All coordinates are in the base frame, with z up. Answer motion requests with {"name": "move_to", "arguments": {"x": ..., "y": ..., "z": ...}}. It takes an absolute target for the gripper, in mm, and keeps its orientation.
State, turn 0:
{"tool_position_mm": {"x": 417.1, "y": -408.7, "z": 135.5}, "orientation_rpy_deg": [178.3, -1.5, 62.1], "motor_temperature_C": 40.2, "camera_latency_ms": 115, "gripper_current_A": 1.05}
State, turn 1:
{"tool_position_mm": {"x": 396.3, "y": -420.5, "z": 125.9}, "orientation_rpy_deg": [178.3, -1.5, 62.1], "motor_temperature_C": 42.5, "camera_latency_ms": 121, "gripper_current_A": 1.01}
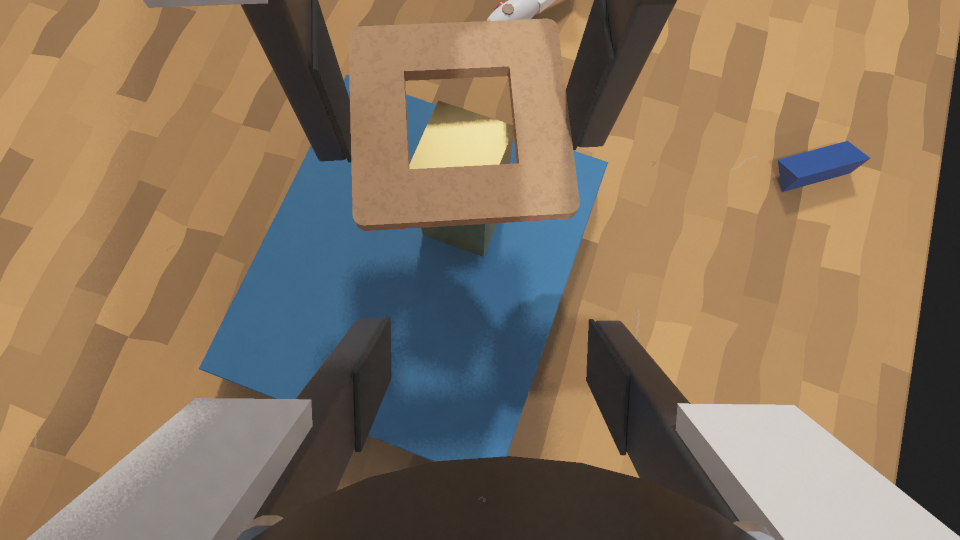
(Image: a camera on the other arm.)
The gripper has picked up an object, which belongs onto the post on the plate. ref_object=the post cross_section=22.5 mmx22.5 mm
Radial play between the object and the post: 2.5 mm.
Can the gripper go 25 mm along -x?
{"name": "move_to", "arguments": {"x": 371.3, "y": -420.5, "z": 125.9}}
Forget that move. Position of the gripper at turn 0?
{"x": 417.1, "y": -408.7, "z": 135.5}
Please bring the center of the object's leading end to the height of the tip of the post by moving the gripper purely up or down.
{"name": "move_to", "arguments": {"x": 396.3, "y": -420.5, "z": 119.0}}
